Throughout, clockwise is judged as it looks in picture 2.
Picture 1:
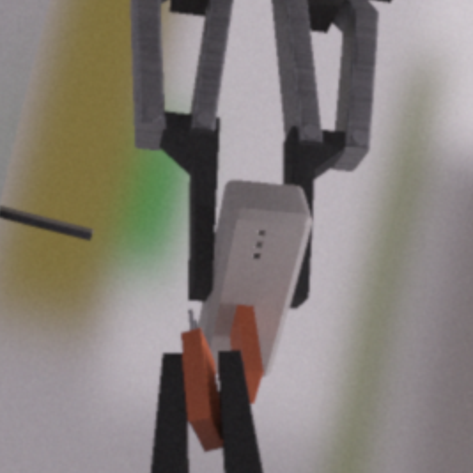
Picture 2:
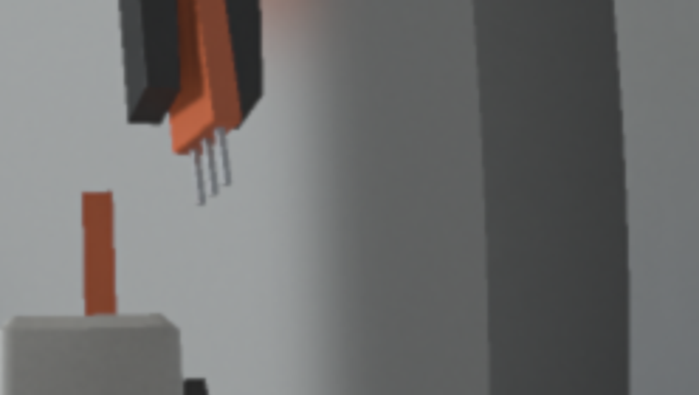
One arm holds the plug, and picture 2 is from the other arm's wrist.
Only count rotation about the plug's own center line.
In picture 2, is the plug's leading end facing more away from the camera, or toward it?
toward

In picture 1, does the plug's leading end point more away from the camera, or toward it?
away

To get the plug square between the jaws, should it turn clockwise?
no
